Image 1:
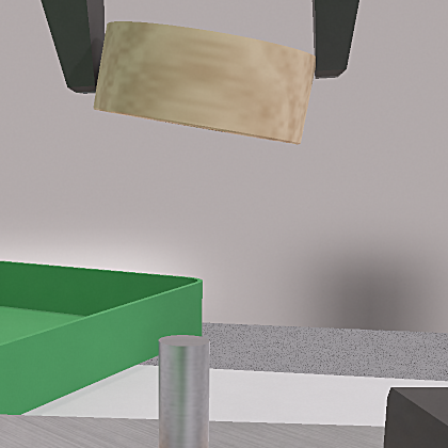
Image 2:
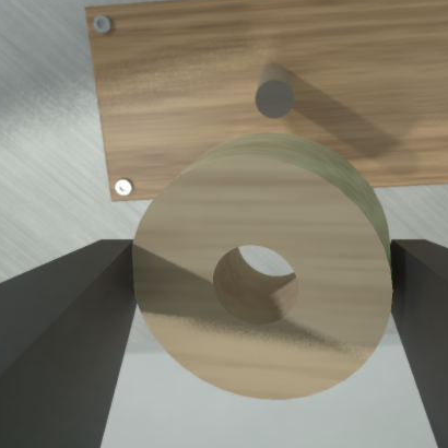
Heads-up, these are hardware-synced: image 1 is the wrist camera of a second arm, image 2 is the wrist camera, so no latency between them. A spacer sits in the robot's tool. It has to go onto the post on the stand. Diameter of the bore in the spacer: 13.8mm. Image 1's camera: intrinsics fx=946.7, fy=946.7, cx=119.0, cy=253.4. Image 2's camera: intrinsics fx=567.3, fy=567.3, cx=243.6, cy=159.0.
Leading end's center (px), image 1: [196, 127]
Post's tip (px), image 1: [184, 340]
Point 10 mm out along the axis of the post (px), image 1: [184, 287]
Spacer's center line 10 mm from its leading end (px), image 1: [205, 77]
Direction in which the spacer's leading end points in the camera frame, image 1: [-0.17, 0.98, 0.14]
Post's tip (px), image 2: [274, 99]
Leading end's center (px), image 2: [273, 242]
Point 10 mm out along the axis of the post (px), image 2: [274, 106]
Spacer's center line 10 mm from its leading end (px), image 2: [263, 266]
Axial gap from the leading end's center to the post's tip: 39.2 mm
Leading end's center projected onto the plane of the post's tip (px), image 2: [274, 181]
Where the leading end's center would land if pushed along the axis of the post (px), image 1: [194, 318]
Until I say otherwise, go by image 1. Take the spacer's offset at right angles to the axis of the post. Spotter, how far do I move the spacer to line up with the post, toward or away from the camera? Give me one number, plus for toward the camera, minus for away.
+20.6 mm
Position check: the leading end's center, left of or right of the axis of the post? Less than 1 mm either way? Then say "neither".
Right
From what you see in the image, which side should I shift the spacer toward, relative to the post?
The left
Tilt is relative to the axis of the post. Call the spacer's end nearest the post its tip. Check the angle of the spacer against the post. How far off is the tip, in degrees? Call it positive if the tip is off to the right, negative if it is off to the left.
-10°
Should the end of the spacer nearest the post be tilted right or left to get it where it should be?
right
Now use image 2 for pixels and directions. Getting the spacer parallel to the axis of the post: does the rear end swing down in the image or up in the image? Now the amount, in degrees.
1° up
